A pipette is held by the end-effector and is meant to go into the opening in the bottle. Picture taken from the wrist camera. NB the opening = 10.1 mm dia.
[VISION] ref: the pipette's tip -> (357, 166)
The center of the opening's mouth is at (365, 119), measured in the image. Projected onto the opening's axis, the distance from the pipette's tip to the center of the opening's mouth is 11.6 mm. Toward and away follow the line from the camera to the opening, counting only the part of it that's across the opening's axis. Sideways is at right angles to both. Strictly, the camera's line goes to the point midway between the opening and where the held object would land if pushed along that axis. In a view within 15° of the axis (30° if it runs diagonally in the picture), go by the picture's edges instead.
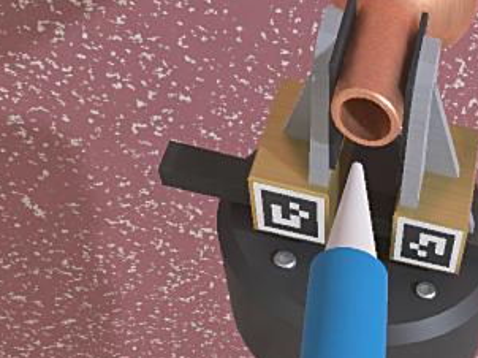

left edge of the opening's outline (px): (339, 109)
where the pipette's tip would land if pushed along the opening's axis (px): (367, 126)
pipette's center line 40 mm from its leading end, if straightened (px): (315, 334)
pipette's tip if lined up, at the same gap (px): (355, 160)

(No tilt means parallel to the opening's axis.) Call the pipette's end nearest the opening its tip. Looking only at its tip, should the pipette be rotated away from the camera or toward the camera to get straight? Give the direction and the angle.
Toward the camera, 7°

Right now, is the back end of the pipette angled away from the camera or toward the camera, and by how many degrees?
Toward the camera, 7 degrees

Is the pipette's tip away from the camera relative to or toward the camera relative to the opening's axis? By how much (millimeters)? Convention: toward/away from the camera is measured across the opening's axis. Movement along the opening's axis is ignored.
away, 1.3 mm

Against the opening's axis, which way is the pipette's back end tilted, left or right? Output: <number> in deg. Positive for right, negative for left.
6
